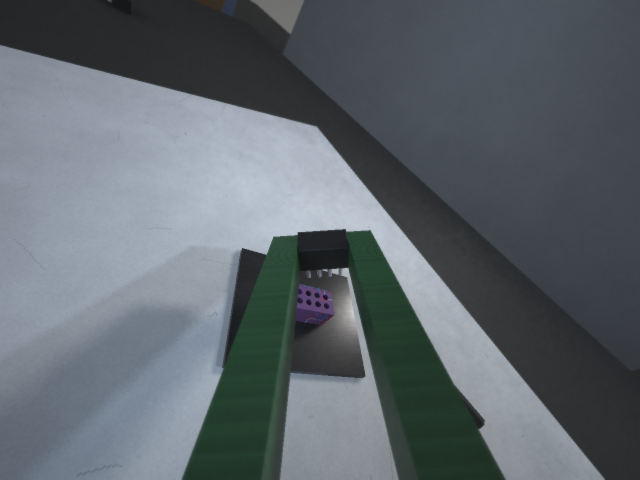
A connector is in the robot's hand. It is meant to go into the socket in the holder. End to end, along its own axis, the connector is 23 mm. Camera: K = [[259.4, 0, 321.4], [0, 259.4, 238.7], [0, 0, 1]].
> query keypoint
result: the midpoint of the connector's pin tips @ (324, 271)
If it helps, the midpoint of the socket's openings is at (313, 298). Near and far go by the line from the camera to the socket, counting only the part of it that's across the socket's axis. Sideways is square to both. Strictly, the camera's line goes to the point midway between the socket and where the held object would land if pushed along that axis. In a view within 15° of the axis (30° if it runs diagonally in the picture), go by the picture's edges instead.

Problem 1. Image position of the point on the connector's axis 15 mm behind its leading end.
(323, 251)
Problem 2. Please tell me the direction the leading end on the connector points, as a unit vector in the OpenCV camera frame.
[0.05, 0.67, 0.74]
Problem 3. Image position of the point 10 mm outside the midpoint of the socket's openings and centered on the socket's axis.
(323, 288)
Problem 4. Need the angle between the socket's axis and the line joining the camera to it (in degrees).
42
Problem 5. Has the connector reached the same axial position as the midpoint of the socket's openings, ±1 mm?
No
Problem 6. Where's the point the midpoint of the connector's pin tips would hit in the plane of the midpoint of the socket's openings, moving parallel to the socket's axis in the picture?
(310, 285)
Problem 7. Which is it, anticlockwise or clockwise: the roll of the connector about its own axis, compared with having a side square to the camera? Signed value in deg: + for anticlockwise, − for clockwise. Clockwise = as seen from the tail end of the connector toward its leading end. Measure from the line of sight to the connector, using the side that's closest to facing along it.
0
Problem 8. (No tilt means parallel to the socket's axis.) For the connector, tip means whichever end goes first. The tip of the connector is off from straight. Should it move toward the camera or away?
toward
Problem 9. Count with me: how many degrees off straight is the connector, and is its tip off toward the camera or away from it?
23 degrees, away from the camera.
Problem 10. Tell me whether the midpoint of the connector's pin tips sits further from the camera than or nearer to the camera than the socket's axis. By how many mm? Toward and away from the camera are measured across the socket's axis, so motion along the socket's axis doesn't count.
5 mm further
